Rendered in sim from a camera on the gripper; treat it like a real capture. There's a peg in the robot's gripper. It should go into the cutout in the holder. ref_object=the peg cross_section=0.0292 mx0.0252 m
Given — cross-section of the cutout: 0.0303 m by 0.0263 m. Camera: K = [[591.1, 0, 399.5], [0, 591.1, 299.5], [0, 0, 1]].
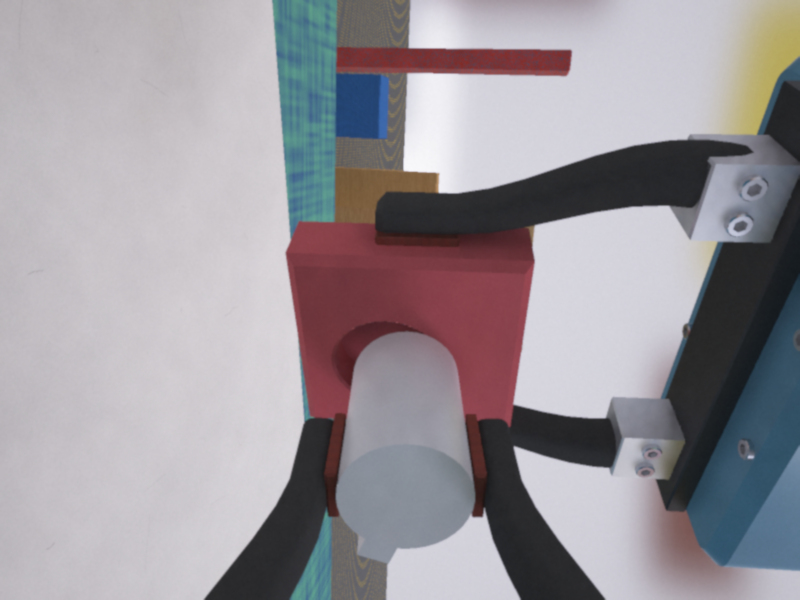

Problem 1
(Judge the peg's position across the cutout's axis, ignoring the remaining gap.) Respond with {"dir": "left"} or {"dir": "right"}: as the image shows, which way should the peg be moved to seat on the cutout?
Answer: {"dir": "left"}
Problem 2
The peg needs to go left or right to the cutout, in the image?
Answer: Left
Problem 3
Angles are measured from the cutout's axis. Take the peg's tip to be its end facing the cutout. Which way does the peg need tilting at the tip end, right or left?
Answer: Right
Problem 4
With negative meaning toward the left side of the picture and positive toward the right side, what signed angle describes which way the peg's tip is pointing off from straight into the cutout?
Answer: -3°
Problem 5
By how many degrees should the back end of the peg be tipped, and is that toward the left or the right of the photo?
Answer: 3°, toward the left.
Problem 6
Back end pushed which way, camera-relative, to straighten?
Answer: Away from the camera.
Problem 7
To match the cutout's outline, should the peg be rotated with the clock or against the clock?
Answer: against
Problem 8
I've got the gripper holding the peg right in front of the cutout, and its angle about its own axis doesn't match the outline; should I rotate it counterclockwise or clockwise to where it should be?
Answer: Rotate it 22° counterclockwise.
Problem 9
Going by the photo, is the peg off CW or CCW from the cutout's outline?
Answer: It's off 22° CW.
